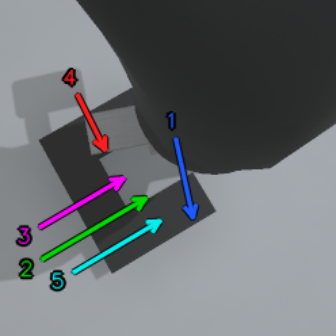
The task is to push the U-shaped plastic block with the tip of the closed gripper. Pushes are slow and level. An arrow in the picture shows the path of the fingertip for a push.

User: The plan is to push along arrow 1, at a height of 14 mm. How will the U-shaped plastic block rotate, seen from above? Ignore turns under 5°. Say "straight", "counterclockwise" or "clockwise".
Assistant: clockwise
